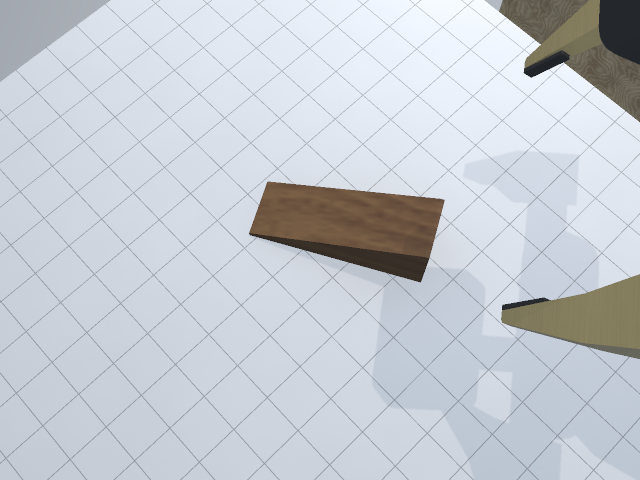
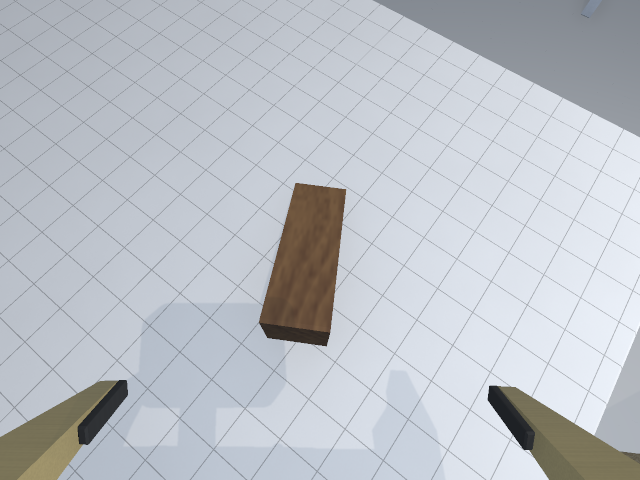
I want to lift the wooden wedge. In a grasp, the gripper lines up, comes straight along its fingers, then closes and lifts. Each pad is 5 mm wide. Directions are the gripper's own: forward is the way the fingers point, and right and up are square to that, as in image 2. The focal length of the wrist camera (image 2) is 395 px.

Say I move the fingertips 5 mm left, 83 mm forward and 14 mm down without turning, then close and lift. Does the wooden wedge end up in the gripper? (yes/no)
yes

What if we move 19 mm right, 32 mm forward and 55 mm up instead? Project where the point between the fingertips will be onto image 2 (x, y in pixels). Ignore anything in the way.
(367, 195)

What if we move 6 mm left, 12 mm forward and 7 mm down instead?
(291, 387)
